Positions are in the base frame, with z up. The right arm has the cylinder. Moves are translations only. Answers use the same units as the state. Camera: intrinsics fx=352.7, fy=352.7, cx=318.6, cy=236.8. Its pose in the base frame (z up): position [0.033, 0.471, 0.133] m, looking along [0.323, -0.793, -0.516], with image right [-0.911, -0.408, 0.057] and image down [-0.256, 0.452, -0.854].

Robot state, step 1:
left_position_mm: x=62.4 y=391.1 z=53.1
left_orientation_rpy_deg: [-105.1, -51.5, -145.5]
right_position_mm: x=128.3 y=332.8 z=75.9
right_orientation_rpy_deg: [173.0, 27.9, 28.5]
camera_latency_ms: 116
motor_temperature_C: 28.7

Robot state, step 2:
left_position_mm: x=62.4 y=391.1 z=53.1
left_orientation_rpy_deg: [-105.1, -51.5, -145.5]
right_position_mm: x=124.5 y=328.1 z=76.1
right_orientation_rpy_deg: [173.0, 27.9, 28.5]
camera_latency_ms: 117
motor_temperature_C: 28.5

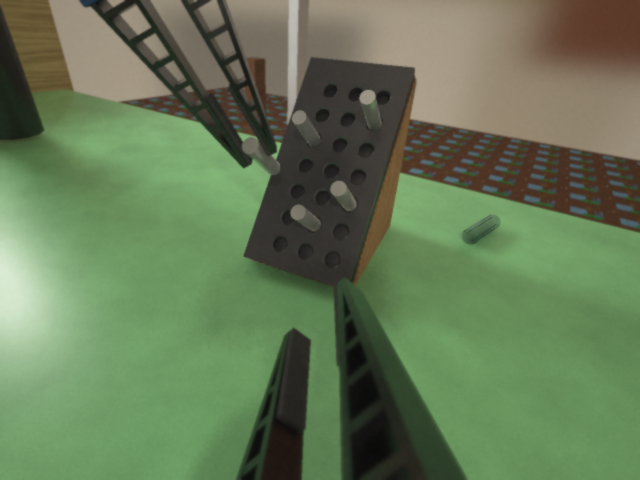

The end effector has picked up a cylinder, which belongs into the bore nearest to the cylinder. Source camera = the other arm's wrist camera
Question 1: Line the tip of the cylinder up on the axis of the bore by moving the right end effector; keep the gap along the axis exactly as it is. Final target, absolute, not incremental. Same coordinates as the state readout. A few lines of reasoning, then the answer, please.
Now at x=124.5 y=328.1 z=76.1
Move by x=-4.5 y=1.8 z=-2.2
x: 124.5 - 4.5 = 120.0
y: 328.1 + 1.8 = 329.9
z: 76.1 - 2.2 = 73.9
Final answer: x=120.0 y=329.9 z=73.9
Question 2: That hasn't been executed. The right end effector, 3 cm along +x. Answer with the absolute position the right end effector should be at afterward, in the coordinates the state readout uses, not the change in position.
x=154.5 y=328.1 z=76.1
